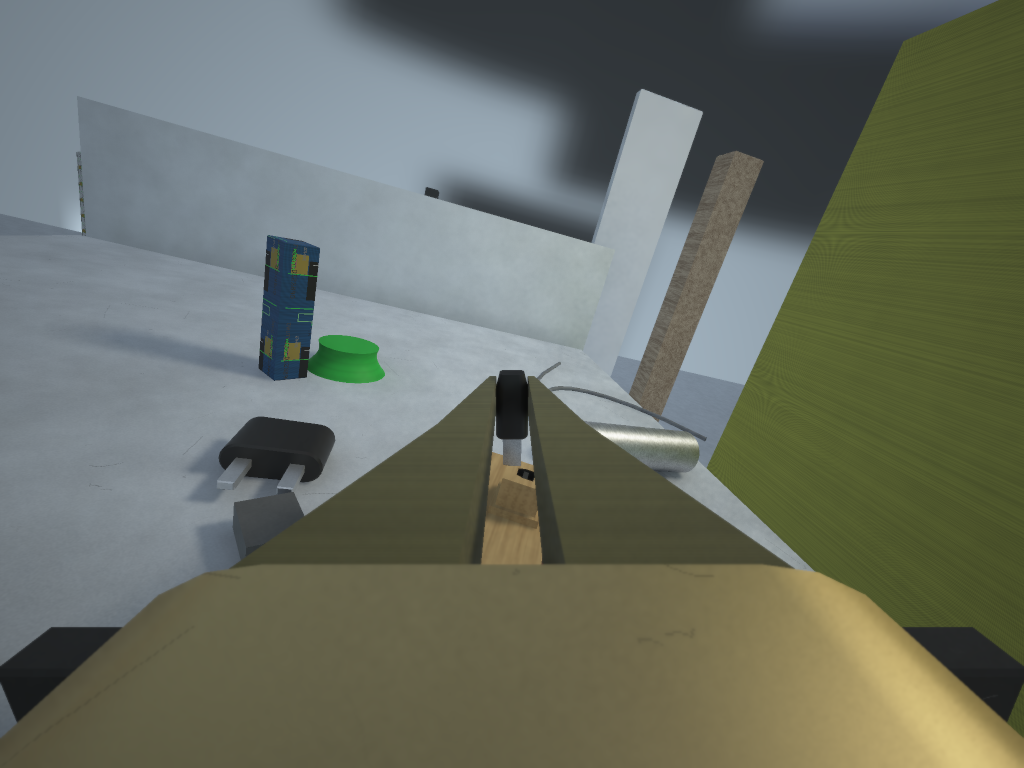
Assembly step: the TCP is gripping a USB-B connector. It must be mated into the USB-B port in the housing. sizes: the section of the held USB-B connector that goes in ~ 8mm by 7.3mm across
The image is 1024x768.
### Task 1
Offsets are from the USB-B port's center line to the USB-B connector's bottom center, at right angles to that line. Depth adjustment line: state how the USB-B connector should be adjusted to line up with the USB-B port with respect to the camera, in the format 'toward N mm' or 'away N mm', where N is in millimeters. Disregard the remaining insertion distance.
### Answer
away 7 mm
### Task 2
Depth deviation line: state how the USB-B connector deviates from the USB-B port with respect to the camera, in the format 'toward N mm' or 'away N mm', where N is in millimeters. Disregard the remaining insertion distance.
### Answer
toward 7 mm
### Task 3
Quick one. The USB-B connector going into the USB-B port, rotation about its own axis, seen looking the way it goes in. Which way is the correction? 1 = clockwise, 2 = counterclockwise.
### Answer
1
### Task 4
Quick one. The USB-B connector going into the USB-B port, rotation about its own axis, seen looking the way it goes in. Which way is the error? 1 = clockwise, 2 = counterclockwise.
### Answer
2
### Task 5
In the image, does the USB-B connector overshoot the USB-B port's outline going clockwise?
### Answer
No.
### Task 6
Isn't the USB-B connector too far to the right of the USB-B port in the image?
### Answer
No
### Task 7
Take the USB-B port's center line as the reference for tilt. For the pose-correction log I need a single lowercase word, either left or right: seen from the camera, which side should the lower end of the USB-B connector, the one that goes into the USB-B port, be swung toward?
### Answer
left
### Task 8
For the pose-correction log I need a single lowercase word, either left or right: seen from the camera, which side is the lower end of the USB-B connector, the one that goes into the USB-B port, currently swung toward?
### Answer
right
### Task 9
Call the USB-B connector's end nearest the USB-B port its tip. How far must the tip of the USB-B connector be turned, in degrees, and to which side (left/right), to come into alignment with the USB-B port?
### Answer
15 degrees, left
